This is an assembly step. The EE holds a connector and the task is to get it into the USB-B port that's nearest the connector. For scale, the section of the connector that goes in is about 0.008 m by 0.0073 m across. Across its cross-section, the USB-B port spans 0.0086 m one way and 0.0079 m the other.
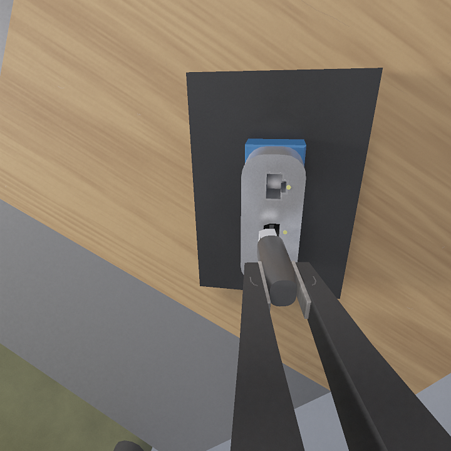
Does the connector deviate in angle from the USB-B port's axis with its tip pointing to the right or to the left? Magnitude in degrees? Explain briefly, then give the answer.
Tip at (266, 236)
30 mm back along its center line: (276, 272)
If it were straight, that would be at (262, 271)
The difference has a component of 14.1 px to the right
At about 2.59 px/mm, that's 14.1 / 2.59 = 5.4 mm
Its back end leans asin(5.4 / 30) = 10° that way, so its tip points to the left
So: 10 degrees left

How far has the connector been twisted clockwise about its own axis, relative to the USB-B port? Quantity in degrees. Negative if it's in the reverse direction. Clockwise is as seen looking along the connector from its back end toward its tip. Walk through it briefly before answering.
Across its tip, its midline runs from (258, 236) to (273, 236)
Matched to the USB-B port, that would run from (258, 236) to (273, 235)
So it's rolled about 1° clockwise
So: 1

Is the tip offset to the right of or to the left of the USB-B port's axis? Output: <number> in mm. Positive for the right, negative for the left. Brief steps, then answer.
Tip at (266, 236), USB-B port at (271, 231)
Gap along the axis ≈ 6.0 mm
Pushed straight in, it lands at (266, 230)
Its miss has a component of 4.6 px to the left
Scale that way ≈ 2.03 px/mm
Offset = 4.6 / 2.03 = 2.3 mm
So: -2.3

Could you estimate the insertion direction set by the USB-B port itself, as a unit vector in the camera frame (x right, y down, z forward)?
[0.16, -0.43, 0.89]

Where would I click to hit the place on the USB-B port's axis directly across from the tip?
(271, 236)

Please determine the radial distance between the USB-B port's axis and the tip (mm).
2.3
